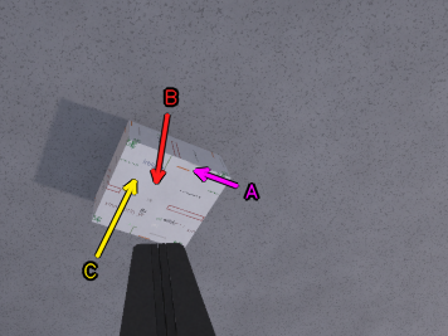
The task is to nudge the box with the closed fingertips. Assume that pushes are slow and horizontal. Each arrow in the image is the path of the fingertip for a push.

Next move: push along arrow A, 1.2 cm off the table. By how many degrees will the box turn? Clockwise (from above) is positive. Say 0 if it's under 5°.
-16
